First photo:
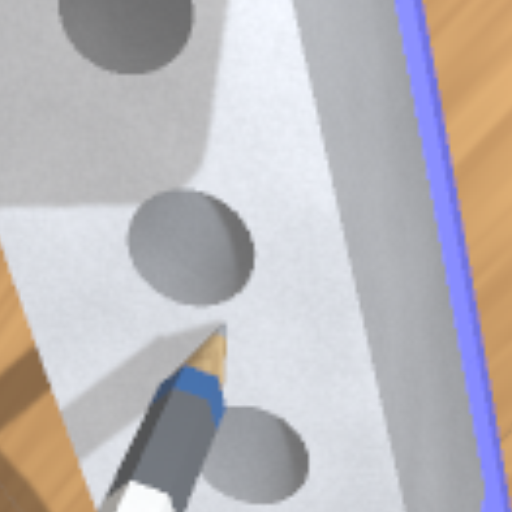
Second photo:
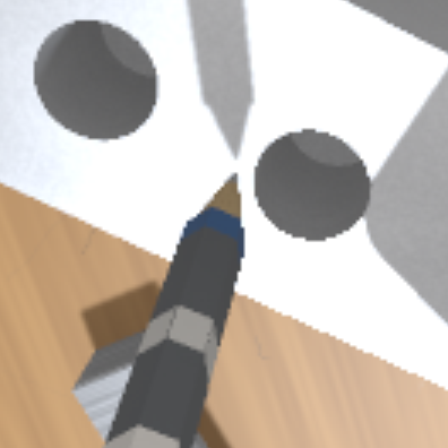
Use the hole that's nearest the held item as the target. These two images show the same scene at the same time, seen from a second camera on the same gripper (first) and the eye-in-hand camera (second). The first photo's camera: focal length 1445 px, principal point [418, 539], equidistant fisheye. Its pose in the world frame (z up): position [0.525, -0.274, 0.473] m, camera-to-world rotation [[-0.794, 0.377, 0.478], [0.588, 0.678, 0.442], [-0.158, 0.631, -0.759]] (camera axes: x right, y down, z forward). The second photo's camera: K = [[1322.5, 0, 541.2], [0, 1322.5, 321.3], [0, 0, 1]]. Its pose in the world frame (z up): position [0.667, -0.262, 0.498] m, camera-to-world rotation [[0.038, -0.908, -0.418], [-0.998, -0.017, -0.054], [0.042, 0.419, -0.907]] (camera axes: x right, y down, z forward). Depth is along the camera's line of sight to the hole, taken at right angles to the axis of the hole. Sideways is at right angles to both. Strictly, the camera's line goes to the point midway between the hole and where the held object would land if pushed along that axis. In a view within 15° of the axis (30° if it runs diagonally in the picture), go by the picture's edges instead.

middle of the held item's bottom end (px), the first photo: [224, 326]
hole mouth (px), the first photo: [190, 249]
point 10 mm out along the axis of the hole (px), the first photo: [164, 292]
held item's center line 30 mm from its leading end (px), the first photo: [163, 463]
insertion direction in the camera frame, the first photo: [0.16, -0.63, 0.76]
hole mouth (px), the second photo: [311, 186]
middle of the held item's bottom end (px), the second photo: [235, 175]
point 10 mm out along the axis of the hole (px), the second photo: [302, 212]
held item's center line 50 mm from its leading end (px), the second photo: [164, 398]
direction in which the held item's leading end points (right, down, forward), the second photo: [-0.06, -0.52, 0.85]
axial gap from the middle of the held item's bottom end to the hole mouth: 2.2 mm
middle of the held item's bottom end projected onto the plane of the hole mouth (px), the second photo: [238, 169]
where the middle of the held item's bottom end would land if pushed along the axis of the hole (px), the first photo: [229, 316]
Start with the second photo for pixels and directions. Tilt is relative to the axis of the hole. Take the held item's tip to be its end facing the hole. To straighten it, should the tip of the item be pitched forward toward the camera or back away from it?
The tip should be pitched back away from the camera.
